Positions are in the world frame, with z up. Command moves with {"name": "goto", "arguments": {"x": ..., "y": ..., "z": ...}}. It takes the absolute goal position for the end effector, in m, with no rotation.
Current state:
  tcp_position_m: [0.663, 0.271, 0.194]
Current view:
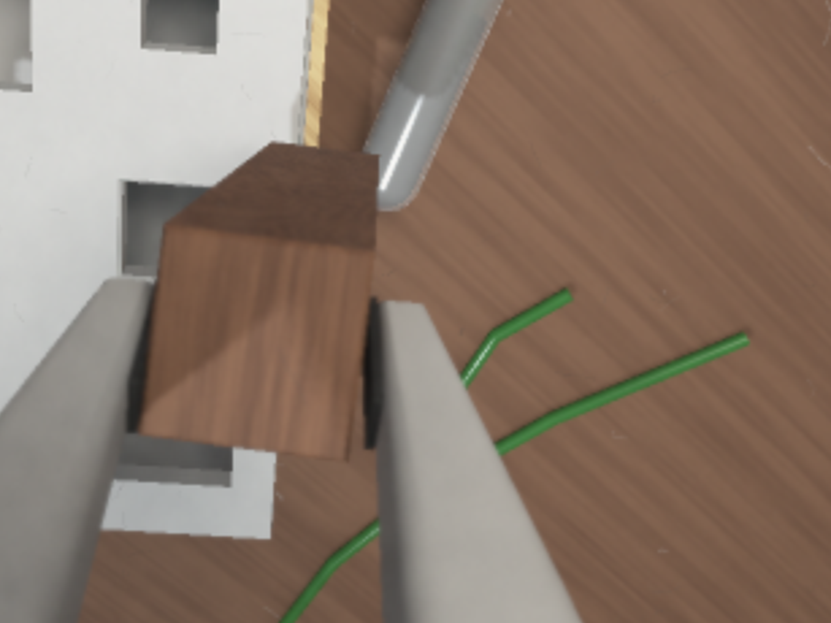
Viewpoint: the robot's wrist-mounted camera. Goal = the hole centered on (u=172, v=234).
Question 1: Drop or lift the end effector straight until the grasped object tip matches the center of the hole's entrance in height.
{"name": "goto", "arguments": {"x": 0.663, "y": 0.271, "z": 0.180}}
